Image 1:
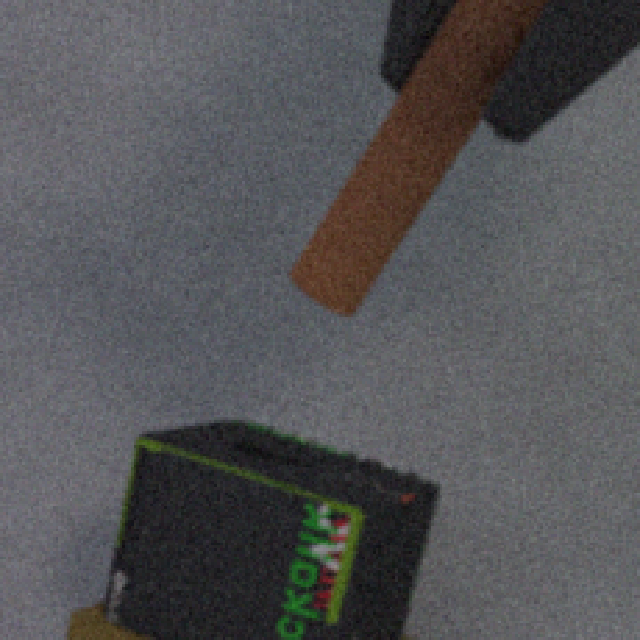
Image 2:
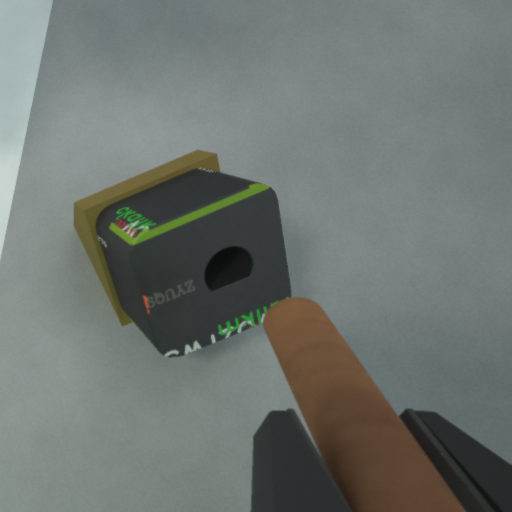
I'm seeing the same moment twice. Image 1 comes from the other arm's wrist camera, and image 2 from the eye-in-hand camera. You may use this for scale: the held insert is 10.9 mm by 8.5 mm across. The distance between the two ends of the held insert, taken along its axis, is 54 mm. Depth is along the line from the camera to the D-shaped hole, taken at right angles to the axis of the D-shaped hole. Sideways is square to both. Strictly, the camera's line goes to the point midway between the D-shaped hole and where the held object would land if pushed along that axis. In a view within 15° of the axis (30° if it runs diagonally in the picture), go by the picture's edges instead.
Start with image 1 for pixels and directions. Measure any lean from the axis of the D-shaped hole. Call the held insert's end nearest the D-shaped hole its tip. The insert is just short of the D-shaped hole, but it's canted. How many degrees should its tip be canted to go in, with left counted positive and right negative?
-19.0°
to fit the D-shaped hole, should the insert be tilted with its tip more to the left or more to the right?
right
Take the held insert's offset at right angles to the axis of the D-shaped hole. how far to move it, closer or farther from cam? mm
closer, 0.8 mm
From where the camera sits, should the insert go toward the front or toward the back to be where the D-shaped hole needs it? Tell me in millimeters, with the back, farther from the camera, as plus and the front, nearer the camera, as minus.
-0.8 mm
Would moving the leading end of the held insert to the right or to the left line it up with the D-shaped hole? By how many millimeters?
1.7 mm left
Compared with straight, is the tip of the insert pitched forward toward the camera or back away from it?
The tip is pitched back away from the camera.
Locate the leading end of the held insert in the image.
(322, 293)
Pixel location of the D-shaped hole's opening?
(273, 453)
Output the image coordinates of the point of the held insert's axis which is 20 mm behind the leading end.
(398, 173)
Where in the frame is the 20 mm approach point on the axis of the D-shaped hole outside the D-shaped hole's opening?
(303, 319)
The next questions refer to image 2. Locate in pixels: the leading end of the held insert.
(293, 321)
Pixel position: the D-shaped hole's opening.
(229, 270)
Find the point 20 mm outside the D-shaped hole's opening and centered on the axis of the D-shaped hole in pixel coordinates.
(284, 304)
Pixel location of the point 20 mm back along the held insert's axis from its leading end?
(329, 384)
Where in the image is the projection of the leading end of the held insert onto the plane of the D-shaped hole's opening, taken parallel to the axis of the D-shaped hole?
(225, 277)
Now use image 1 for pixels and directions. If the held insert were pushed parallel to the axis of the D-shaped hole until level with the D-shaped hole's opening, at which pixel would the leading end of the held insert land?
(285, 455)
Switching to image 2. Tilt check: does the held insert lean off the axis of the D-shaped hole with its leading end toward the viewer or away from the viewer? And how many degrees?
16.4 degrees away
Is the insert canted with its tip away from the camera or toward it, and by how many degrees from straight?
Tip away from the camera, 16.4°
